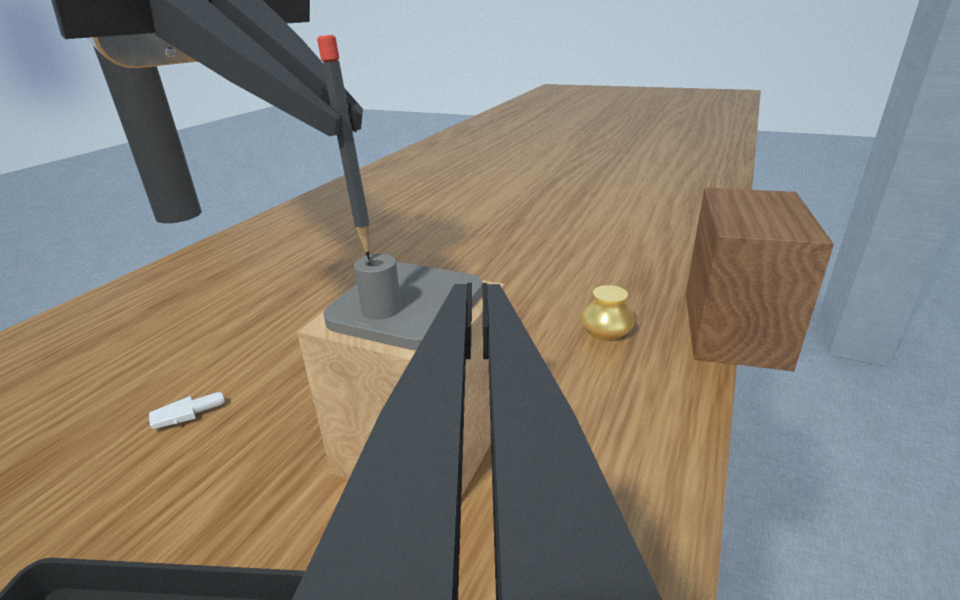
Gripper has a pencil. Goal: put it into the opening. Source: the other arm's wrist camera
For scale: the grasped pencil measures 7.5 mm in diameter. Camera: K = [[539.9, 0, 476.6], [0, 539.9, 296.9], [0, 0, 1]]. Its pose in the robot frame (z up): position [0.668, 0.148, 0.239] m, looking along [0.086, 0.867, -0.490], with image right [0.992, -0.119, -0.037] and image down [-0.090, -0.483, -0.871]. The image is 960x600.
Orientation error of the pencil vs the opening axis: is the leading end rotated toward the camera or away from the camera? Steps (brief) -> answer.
If it were straight, the pencil would be seen about 66° from end-on
It's seen about 69° from end-on
Its top leans 69 - 66 = 3° away from the camera, so its leading end points toward the camera
So: toward

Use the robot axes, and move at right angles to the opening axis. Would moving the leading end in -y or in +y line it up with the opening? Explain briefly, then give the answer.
Move right ≈ 2.6 mm, along [0.99, 0.11, 0.00]
Move away from the camera ≈ -3.3 mm, along [-0.11, 0.99, 0.00]
y: 2.6 × 0.11 + -3.3 × 0.99 = -3.0 mm
So: -y

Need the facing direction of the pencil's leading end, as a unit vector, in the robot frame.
[0.05, -0.06, -1.00]

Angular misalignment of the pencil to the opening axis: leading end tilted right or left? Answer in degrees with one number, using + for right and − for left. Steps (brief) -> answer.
Leading end at [368, 259]
50 mm back along its center line: [348, 154]
If it were straight, that would be at [353, 155]
The difference has a component of 4.6 px left
At about 2.34 px/mm, that's 4.6 / 2.34 = 2.0 mm
Its top leans asin(2.0 / 50) = 2° that way, so its leading end points right
So: 2

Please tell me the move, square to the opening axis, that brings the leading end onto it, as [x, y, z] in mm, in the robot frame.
[3.0, -3.0, 0.0]

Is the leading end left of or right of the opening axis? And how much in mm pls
2.6 mm left

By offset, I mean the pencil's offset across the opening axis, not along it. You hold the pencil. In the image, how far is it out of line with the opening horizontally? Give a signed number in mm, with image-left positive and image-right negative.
+2.6 mm

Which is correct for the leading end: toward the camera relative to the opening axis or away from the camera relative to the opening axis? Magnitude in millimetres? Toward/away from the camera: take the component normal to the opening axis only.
3.3 mm away

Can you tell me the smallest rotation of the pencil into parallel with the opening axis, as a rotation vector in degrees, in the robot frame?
[3, 3, 0]

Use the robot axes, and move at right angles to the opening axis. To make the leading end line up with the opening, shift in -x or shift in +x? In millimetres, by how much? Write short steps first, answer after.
Move right ≈ 2.6 mm, along [0.99, 0.11, 0.00]
Move away from the camera ≈ -3.3 mm, along [-0.11, 0.99, 0.00]
x: 2.6 × 0.99 + -3.3 × -0.11 = 2.9 mm
So: 2.9 mm +x
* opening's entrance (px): [374, 262]
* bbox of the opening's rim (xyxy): [366, 258, 383, 265]
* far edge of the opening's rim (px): [374, 258]
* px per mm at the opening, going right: 2.1
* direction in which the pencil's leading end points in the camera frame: [0.09, 0.89, 0.44]

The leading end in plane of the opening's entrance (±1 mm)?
yes
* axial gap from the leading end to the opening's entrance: 0.2 mm
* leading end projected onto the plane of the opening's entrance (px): [369, 259]
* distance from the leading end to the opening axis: 4.2 mm
